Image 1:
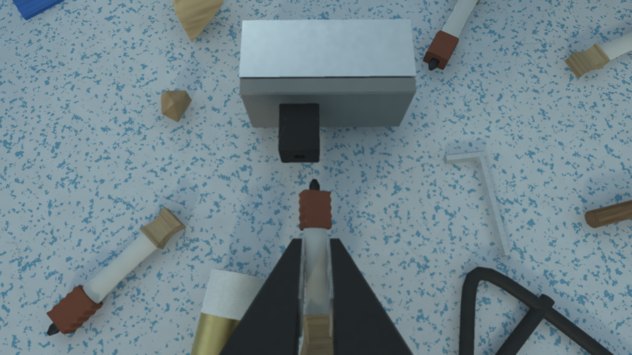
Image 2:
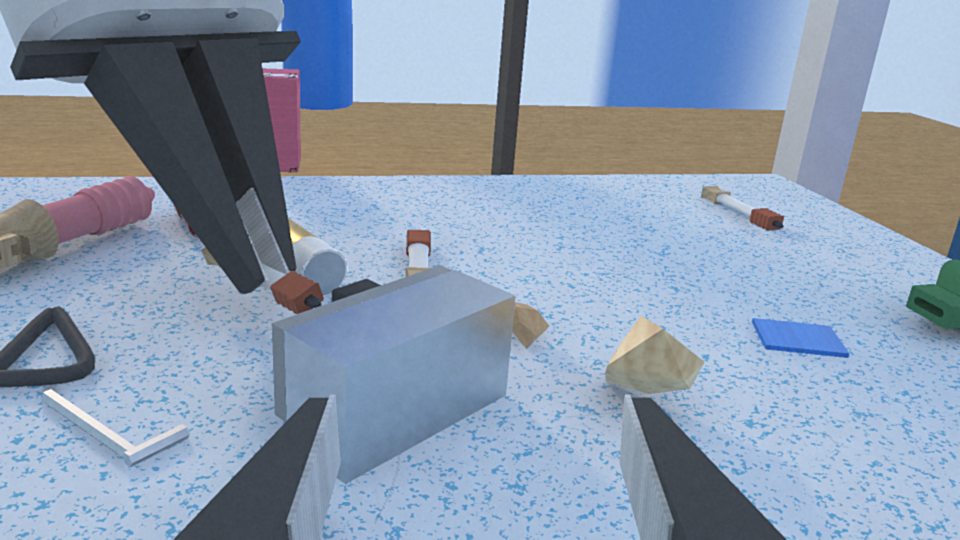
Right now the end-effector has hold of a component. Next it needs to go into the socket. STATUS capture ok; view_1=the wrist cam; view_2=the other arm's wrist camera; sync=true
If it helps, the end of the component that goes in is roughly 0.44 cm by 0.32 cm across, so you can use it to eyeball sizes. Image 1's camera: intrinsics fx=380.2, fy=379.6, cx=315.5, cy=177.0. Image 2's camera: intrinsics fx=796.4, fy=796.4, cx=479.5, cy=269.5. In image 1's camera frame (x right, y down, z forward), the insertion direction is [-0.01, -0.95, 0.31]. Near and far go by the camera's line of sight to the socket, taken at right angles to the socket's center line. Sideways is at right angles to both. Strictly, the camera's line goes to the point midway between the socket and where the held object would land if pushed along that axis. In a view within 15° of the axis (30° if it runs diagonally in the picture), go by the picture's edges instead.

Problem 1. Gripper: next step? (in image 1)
Turn the component 20° counterclockwise, as seen from its back end. Shift the component 5.9 mm left and 2.2 mm toward the camera. Then push it straight in.

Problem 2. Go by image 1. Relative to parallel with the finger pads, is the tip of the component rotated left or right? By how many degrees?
1° left

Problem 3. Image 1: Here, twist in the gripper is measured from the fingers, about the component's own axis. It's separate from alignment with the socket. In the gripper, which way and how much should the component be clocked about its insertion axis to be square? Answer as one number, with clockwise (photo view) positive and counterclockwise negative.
-20°

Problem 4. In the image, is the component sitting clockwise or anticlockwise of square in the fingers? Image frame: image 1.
clockwise
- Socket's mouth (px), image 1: (299, 156)
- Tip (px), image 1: (314, 179)
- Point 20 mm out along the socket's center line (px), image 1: (299, 205)
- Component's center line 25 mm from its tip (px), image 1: (315, 241)
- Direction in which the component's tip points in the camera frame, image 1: [-0.02, -0.95, 0.32]
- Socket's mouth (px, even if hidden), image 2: (349, 303)
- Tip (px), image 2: (319, 305)
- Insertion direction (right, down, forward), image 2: [0.74, 0.31, -0.60]
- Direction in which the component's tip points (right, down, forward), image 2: [0.75, 0.31, -0.58]
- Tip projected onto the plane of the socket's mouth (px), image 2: (335, 314)
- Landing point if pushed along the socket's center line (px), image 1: (314, 158)

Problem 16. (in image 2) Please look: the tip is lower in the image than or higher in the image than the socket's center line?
Lower

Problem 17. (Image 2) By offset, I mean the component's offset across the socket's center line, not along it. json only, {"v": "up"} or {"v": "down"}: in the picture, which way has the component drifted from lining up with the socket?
{"v": "down"}
